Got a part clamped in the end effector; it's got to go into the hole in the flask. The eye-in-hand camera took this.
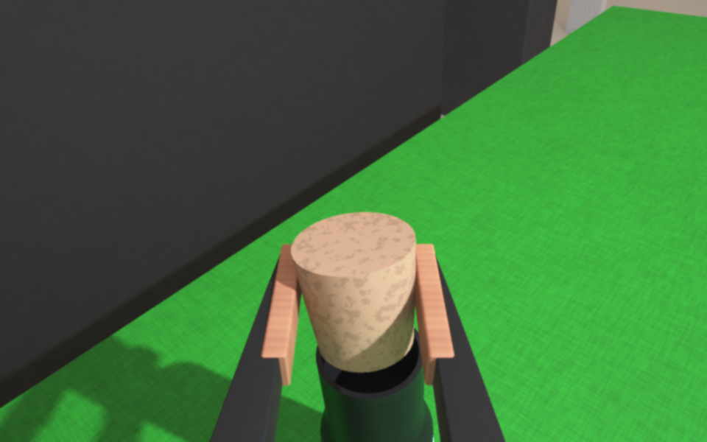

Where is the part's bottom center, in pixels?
(365, 337)
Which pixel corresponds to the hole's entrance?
(369, 350)
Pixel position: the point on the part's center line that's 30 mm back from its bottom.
(354, 254)
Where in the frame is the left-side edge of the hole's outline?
(321, 355)
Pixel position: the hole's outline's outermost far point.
(366, 314)
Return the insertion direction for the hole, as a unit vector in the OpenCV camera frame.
[0.07, 0.78, 0.62]
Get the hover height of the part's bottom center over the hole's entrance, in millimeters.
17 mm
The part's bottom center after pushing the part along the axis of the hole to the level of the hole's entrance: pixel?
(368, 370)
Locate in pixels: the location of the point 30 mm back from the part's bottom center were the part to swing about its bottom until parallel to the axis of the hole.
(358, 264)
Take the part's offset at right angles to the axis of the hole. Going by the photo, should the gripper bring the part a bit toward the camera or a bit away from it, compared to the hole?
A bit away from the camera, 8 mm.
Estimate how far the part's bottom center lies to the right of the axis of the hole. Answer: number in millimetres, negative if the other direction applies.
-1
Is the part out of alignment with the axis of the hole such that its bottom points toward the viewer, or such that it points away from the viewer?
toward
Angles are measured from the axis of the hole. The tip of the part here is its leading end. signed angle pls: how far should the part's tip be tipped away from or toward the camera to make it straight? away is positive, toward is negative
+9.6°
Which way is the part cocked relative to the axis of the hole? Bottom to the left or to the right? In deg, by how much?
right, 1.7 deg
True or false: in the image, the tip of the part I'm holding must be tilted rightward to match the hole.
False
